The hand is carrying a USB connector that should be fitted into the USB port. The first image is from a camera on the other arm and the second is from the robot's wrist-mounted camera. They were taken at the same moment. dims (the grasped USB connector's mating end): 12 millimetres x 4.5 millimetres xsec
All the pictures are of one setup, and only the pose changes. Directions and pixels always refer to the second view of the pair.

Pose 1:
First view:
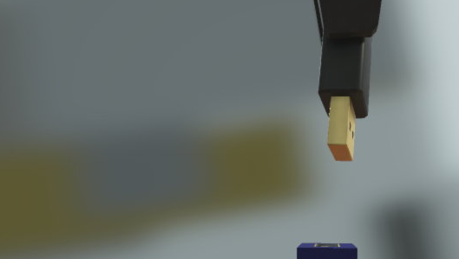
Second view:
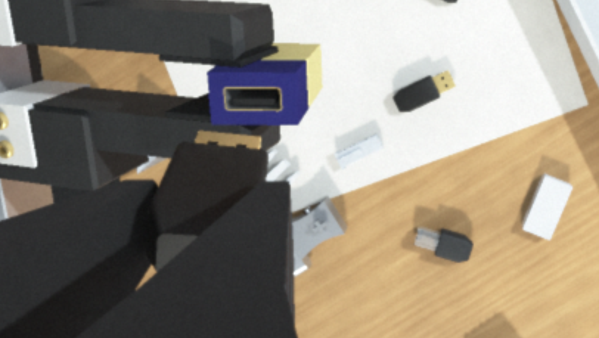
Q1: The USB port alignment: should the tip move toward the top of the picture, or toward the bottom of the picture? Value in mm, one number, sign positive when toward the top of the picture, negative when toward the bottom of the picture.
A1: +3.1
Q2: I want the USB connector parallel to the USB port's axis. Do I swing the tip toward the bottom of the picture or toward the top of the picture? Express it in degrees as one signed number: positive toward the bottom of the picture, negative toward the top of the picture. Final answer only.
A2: +4.2
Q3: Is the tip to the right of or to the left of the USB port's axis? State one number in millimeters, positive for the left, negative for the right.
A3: -0.7
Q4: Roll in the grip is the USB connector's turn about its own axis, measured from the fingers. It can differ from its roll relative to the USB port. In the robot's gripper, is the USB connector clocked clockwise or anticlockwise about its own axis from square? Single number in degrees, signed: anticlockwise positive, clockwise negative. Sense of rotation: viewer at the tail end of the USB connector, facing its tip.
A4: -10.5
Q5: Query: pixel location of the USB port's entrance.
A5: (253, 99)
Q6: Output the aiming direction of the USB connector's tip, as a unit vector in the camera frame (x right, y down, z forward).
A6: [-0.19, -0.36, 0.91]

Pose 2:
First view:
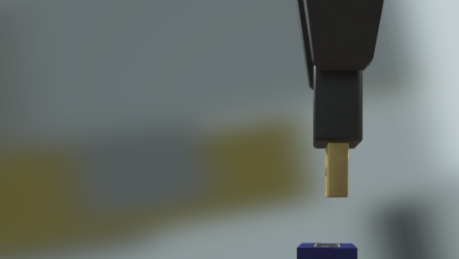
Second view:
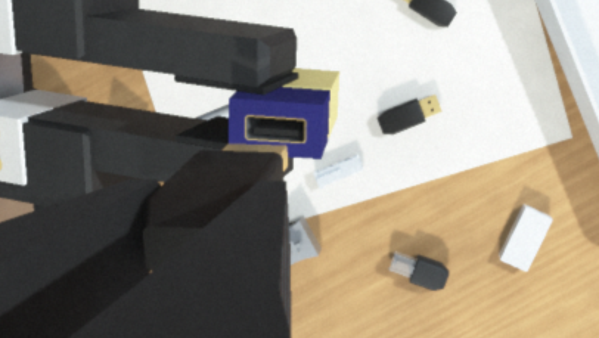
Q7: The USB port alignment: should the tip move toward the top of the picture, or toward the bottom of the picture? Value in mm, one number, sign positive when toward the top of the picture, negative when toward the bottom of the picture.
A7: +1.9
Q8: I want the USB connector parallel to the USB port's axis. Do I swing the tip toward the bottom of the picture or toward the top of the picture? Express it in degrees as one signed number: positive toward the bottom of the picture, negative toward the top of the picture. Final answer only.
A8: -0.1
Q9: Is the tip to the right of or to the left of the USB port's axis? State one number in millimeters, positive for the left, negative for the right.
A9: +1.5
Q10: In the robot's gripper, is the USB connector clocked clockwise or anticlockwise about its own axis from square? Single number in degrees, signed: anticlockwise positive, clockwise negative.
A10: -1.3
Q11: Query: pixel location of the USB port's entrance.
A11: (275, 129)
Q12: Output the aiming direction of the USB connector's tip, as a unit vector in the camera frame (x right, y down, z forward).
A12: [-0.02, -0.27, 0.96]

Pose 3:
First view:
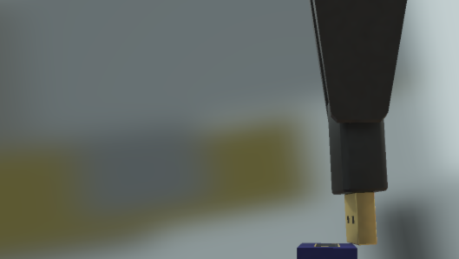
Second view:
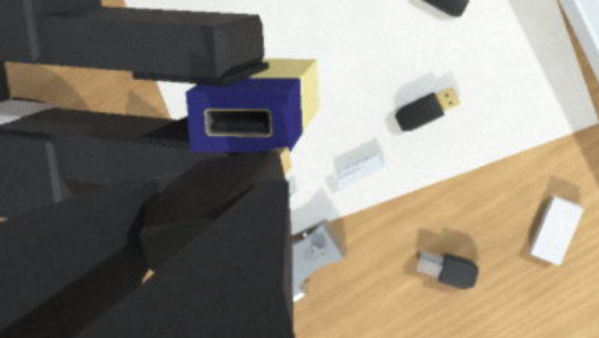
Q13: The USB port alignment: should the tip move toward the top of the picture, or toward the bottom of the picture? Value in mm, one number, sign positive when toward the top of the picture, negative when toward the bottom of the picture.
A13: +8.1
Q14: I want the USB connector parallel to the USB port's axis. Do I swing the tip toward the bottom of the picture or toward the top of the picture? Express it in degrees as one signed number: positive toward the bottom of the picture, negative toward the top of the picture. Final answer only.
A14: -3.0
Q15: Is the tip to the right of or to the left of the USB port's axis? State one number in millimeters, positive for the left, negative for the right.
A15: -4.1
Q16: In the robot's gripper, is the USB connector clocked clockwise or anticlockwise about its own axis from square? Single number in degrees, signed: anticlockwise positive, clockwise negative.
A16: +10.1
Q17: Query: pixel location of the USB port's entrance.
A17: (238, 122)
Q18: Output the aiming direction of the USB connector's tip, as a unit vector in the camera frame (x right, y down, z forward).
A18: [0.01, -0.22, 0.98]

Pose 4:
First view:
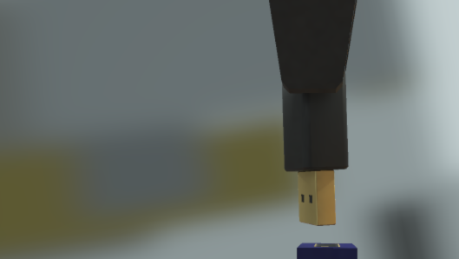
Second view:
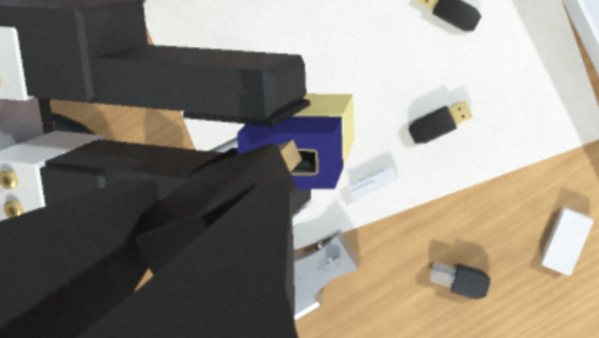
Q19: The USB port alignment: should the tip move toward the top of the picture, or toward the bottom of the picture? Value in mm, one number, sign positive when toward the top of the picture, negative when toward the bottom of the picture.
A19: -2.4
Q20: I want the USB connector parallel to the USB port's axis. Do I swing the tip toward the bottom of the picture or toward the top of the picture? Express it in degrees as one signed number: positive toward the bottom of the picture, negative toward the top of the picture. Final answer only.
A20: -2.1
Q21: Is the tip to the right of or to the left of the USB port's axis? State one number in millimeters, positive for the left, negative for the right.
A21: +1.8
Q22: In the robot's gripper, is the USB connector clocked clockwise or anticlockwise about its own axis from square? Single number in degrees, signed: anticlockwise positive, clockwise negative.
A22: +22.1
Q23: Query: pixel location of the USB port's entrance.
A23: (286, 161)
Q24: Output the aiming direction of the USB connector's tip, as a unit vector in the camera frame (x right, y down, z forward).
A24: [0.07, -0.23, 0.97]

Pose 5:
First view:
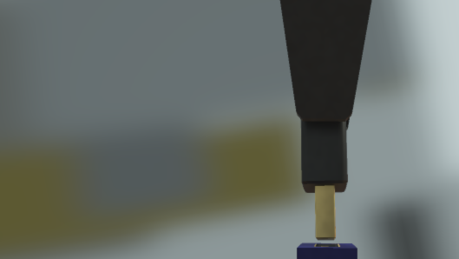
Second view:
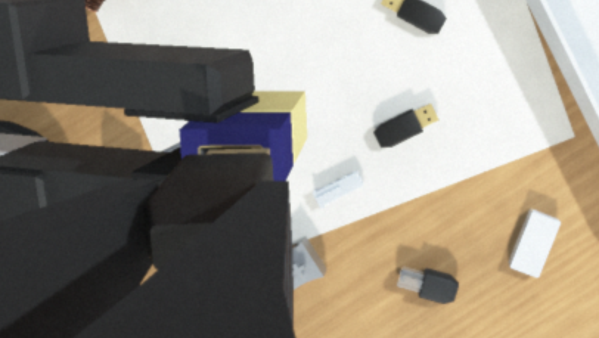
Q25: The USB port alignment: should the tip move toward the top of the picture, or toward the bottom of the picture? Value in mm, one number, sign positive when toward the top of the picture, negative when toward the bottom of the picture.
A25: -0.3
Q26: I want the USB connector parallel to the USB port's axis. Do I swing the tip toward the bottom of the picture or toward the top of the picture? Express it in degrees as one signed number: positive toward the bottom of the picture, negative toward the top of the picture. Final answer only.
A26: -1.2
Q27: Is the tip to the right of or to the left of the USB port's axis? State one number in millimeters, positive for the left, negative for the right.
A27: -2.0
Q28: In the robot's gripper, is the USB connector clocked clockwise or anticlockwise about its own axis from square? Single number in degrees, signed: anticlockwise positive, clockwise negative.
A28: +0.1
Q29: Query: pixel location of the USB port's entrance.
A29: (231, 158)
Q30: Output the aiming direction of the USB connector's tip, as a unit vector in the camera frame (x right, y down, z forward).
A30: [-0.14, -0.24, 0.96]
